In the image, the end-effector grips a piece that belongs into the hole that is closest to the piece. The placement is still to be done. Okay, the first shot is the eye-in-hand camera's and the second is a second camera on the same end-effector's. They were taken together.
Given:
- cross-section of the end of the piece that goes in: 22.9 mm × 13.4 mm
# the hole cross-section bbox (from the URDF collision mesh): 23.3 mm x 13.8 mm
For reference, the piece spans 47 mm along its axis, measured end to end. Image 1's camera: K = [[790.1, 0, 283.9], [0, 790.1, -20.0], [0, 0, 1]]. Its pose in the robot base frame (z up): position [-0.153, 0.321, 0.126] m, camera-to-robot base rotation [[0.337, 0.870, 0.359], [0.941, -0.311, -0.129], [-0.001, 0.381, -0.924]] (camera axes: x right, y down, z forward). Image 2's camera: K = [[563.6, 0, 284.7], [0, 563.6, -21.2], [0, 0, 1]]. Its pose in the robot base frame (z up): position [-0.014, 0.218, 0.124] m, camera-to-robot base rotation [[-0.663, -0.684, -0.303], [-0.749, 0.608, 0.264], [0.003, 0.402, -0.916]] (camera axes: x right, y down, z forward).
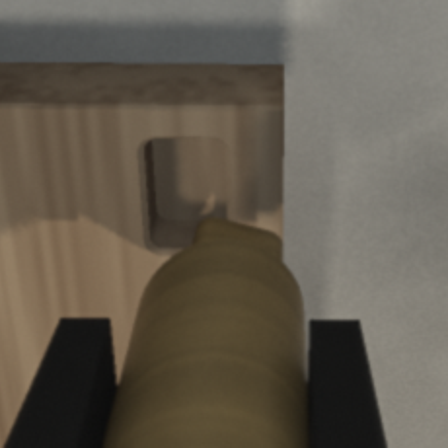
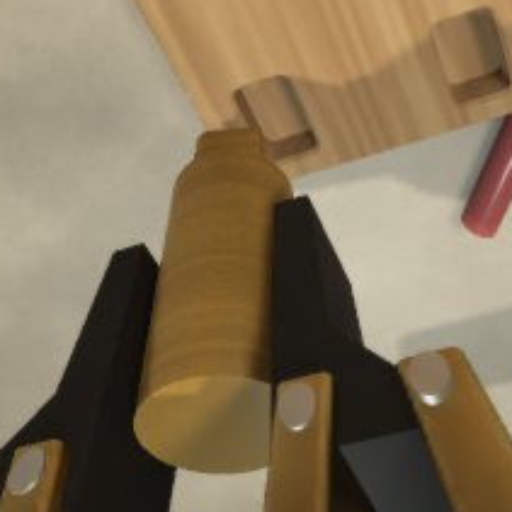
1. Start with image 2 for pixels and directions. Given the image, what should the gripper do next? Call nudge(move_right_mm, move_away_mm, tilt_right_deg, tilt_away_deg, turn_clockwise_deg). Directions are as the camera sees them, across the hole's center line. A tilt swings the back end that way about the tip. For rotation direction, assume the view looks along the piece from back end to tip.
nudge(8.4, 0.0, -2, -5, -16)

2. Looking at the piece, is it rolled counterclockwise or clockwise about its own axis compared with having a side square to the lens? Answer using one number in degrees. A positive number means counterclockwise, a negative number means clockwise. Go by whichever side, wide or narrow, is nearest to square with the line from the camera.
10

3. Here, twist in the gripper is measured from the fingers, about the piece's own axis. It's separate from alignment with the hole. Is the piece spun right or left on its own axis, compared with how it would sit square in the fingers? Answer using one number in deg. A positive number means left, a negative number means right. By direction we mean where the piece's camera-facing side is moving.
-16
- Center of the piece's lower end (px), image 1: [224, 282]
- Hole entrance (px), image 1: [186, 198]
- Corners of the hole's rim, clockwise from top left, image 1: [142, 141], [225, 141], [227, 252], [149, 252]
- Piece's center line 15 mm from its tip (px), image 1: [216, 353]
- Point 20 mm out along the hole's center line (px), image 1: [170, 284]
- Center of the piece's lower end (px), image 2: [235, 166]
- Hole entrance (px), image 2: [275, 122]
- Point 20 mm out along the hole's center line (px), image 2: [274, 184]
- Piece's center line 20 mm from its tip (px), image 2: [231, 251]
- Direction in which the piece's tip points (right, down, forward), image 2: [-0.04, -0.48, 0.87]
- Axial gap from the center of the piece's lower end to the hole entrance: 15.6 mm
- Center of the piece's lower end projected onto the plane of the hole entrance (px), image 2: [240, 120]
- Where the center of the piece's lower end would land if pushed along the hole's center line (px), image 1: [230, 216]

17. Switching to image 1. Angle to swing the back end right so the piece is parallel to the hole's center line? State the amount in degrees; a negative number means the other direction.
1
